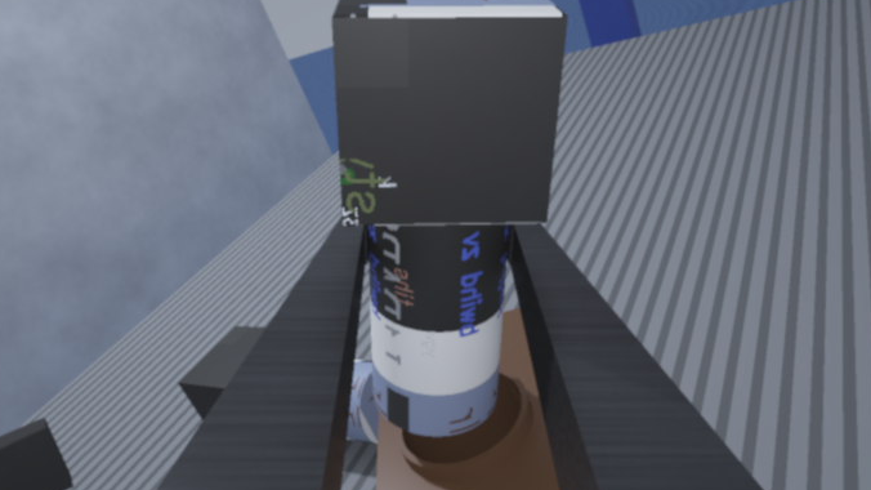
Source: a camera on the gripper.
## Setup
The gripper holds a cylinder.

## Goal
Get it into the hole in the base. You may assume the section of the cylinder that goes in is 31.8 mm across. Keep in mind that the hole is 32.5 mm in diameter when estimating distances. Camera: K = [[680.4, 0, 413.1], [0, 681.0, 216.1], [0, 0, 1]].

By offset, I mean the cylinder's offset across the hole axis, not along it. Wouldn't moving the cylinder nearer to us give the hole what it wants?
Yes

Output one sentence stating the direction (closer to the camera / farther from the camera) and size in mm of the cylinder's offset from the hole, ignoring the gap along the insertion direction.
The cylinder is 3.9 mm farther from the camera.

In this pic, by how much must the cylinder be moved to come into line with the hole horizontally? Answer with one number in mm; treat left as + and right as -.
-3.5 mm

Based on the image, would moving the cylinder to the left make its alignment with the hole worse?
Yes

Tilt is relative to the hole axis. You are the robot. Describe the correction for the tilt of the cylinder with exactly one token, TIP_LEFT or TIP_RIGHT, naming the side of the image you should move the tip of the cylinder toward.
TIP_RIGHT

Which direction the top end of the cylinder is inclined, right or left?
It is inclined to the right.

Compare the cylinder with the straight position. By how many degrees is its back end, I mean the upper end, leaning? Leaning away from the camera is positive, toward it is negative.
-8°

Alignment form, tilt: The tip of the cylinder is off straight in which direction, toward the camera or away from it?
The tip is off straight by 8° away from the camera.
